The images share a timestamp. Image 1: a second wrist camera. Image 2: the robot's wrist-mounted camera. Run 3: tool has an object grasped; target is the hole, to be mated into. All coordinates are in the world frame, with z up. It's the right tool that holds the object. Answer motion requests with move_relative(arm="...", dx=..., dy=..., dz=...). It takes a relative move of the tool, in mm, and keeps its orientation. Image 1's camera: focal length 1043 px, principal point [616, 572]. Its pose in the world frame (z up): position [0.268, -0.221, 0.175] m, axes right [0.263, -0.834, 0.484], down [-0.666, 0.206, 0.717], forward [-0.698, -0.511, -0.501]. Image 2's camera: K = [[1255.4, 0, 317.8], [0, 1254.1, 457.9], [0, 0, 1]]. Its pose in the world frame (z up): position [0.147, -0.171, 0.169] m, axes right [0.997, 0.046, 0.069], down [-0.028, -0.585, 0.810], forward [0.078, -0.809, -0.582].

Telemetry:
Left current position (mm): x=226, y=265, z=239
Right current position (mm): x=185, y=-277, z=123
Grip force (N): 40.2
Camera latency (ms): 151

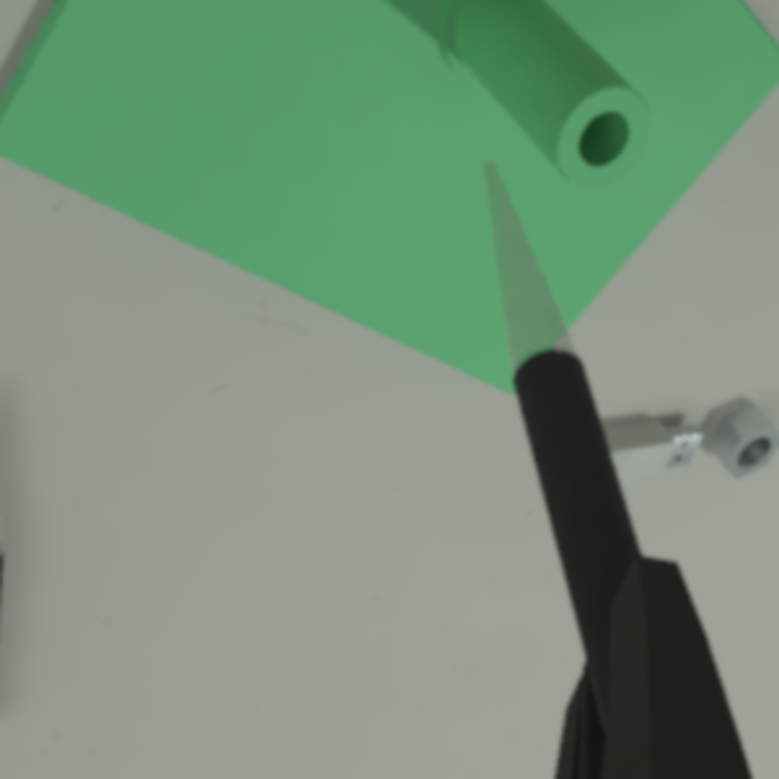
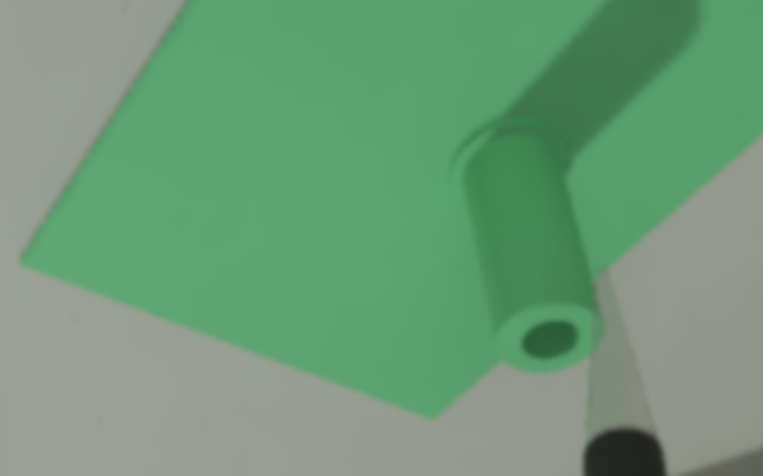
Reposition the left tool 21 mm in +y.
move_relative(arm="left", dx=0, dy=21, dz=0)
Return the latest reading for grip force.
40.2 N
